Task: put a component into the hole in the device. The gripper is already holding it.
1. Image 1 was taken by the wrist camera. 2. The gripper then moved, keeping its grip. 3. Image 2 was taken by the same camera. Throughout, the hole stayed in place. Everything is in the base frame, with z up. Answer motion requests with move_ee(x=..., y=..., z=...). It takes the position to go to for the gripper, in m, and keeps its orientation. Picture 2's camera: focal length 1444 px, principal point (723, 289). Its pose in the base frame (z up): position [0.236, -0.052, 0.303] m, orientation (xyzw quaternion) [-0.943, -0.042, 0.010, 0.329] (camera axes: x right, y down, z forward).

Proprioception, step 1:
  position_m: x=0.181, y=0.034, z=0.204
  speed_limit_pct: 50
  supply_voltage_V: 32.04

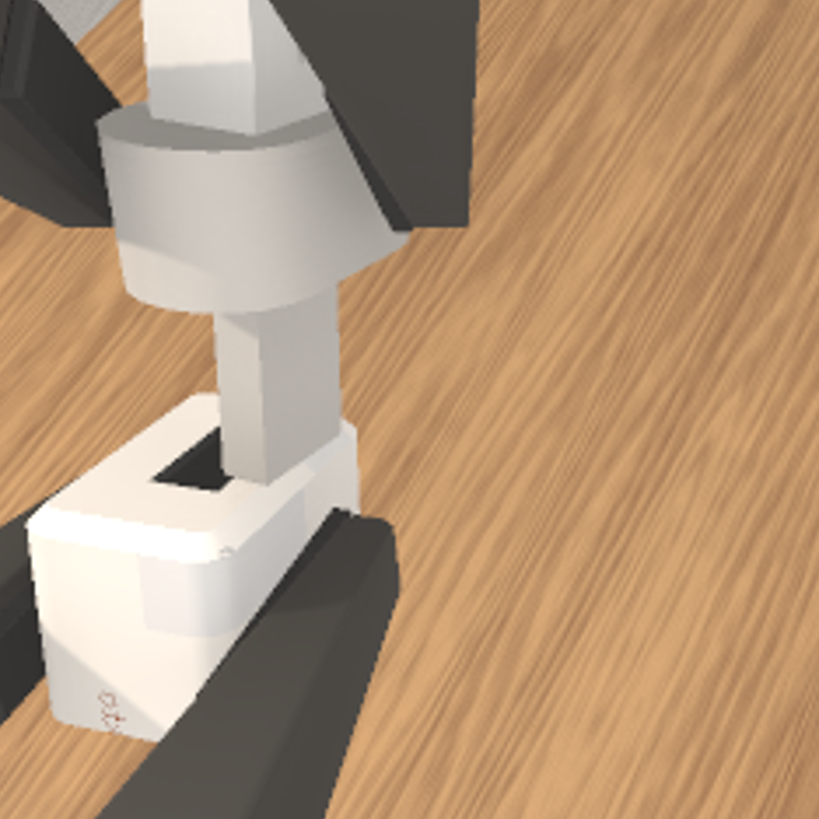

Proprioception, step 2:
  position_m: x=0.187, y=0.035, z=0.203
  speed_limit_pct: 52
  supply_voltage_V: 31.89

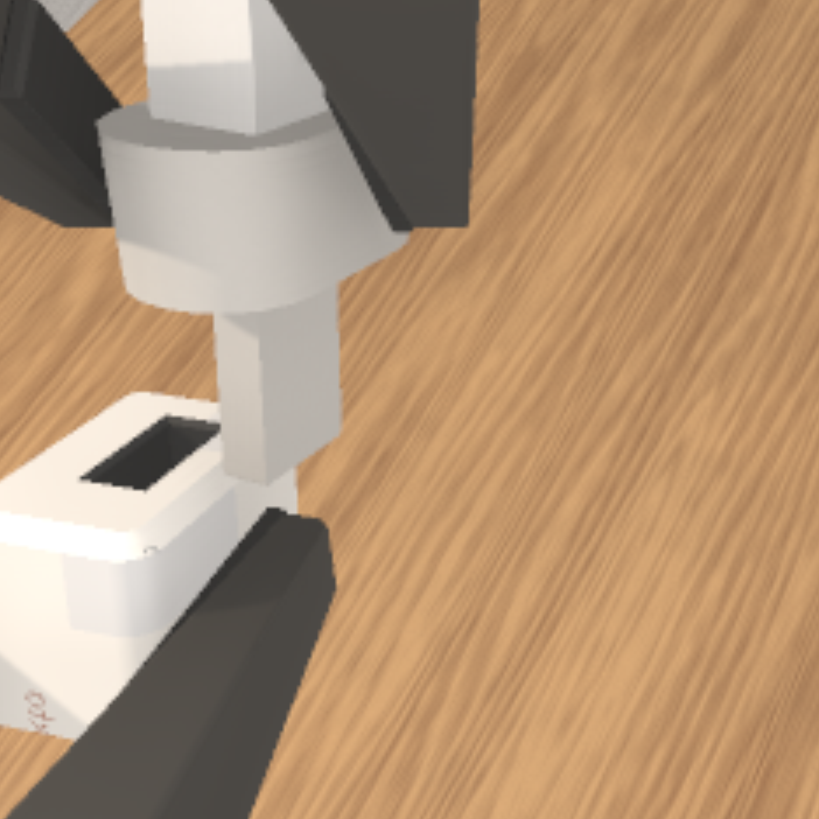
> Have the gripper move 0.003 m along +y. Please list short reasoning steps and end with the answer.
Now at x=0.187, y=0.035, z=0.203
Move by x=0.000, y=0.003, z=0.000
x: 0.187 + 0.000 = 0.187
y: 0.035 + 0.003 = 0.038
z: 0.203 + 0.000 = 0.203
=> move_ee(x=0.187, y=0.038, z=0.203)

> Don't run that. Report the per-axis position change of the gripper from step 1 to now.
x=0.006, y=0.001, z=-0.001

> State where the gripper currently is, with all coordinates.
x=0.187, y=0.035, z=0.203
